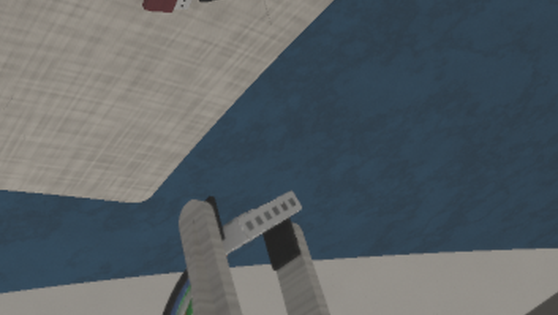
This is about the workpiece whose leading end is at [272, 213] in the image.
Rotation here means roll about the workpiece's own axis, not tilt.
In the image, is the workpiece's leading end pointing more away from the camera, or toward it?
toward

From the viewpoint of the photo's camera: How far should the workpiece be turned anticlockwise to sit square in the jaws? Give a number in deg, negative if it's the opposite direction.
-30

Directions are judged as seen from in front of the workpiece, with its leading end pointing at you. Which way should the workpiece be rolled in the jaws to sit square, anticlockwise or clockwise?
clockwise

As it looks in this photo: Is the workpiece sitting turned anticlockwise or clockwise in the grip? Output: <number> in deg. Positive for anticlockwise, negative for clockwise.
30
